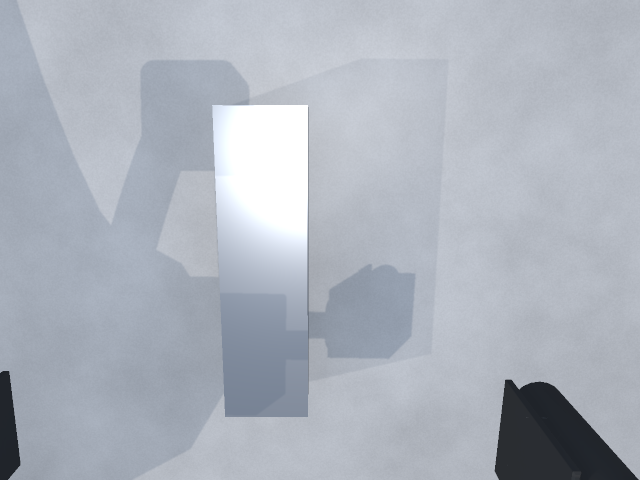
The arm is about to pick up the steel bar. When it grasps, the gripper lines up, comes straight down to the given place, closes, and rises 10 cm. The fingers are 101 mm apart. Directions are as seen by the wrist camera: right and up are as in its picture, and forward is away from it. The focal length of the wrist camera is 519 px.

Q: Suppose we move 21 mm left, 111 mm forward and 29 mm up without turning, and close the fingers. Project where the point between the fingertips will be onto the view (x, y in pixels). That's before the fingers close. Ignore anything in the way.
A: [239, 260]

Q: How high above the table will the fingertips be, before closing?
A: 6 mm

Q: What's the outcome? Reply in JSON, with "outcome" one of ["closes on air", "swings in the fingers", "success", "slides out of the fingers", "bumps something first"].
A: {"outcome": "success"}

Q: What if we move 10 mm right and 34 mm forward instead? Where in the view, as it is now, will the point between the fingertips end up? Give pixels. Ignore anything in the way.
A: [312, 379]

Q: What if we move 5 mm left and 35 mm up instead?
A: [233, 256]
